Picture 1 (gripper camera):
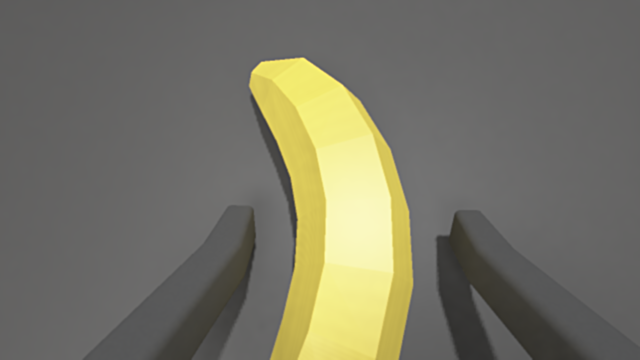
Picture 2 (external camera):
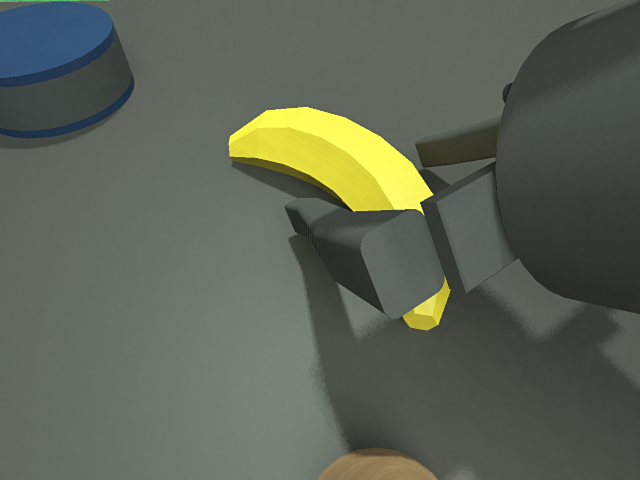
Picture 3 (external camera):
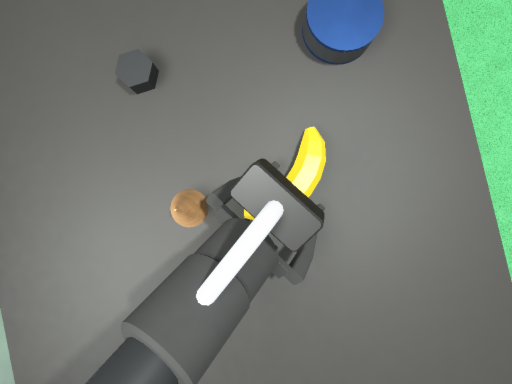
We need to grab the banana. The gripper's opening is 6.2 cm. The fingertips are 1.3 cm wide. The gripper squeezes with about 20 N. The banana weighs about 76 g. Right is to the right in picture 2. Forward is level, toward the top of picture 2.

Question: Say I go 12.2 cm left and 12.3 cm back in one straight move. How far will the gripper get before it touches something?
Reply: About 1.5 cm
